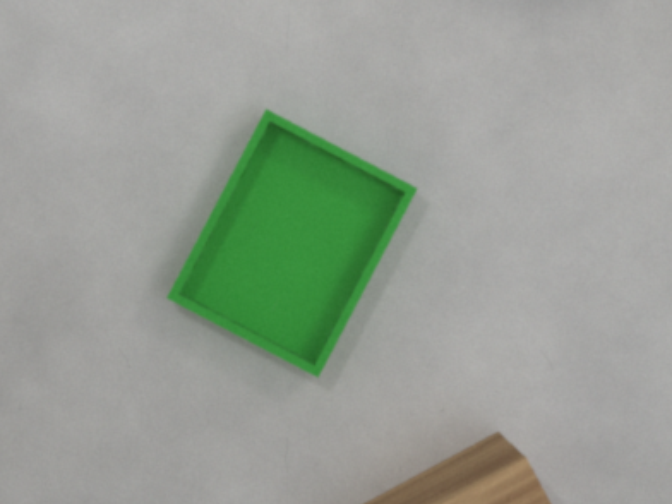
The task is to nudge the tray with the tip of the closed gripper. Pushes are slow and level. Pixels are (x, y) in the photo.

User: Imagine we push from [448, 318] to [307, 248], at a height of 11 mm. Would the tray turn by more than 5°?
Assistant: No
